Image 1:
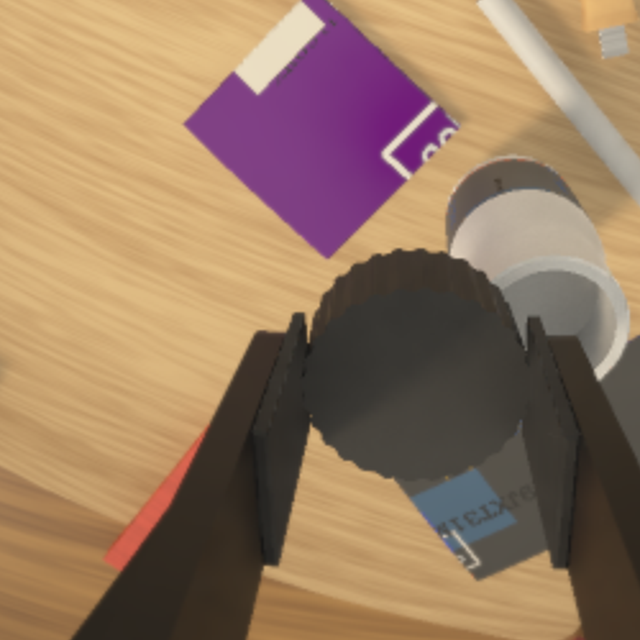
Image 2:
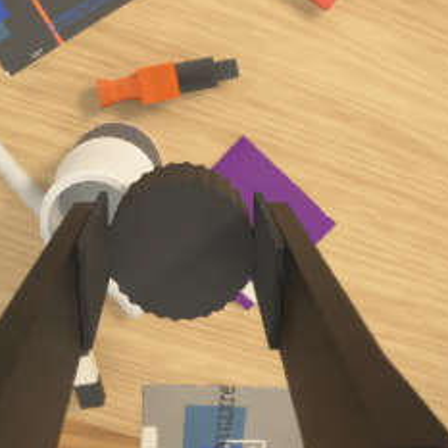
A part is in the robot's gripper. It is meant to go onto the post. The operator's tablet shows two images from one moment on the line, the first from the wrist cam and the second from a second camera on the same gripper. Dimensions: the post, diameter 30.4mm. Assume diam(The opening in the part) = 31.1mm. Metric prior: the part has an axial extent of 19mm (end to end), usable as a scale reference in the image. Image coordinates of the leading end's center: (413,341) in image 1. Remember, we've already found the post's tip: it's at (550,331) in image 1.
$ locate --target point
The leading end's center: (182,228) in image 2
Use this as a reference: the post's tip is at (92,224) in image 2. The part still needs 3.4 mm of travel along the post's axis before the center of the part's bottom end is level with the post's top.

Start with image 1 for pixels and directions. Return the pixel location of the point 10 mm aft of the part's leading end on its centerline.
(415,365)
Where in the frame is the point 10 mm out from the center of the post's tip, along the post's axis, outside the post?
(558,354)
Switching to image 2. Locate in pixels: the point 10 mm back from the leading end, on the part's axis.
(181,240)
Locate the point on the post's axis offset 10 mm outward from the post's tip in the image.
(87,236)
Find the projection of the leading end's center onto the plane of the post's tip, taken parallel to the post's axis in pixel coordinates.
(182,224)
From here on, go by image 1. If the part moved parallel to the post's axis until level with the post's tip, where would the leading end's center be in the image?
(413,333)
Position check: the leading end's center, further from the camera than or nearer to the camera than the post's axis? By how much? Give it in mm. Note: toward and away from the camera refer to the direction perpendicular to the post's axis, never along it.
4.1 mm nearer
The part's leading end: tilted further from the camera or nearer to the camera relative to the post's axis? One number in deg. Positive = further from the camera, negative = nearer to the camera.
-0.4
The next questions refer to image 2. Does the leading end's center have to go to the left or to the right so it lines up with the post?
Left
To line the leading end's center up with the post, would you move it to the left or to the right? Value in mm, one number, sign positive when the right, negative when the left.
-24.3
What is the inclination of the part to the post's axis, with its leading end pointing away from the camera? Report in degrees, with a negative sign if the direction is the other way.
-0.4
